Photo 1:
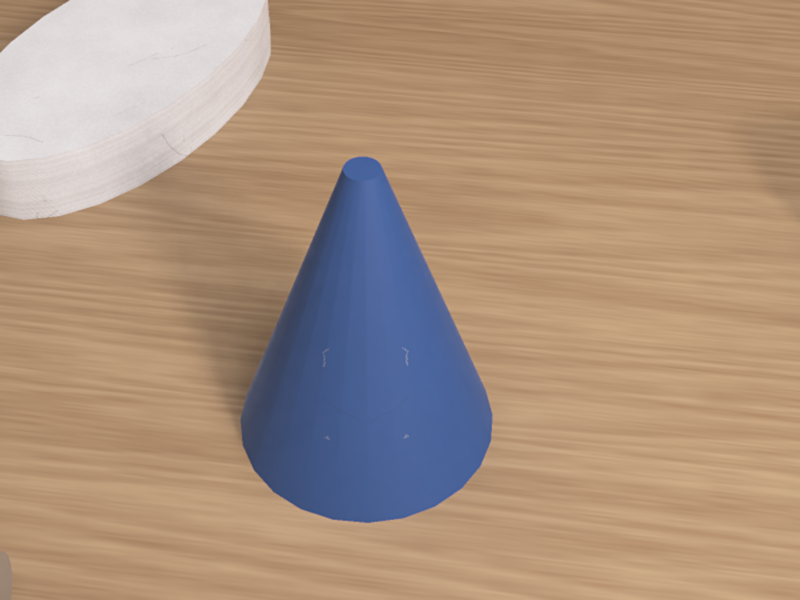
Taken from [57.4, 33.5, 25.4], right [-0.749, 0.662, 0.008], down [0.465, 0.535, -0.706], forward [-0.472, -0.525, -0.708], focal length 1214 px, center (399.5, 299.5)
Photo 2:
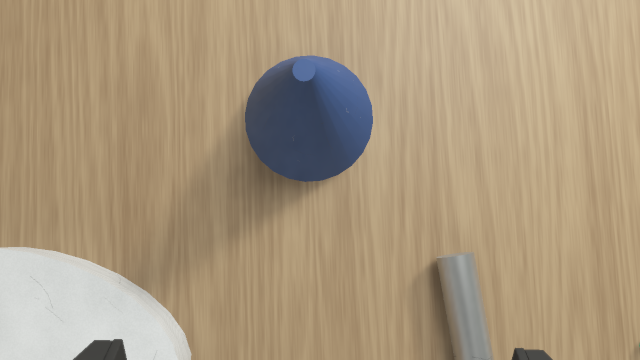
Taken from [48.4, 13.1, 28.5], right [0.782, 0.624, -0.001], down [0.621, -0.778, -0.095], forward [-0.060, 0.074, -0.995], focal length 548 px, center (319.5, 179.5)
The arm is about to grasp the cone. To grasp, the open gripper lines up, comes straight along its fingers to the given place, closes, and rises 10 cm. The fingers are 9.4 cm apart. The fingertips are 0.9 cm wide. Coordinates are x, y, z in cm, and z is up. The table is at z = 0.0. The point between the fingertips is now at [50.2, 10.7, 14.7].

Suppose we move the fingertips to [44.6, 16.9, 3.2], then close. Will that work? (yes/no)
yes
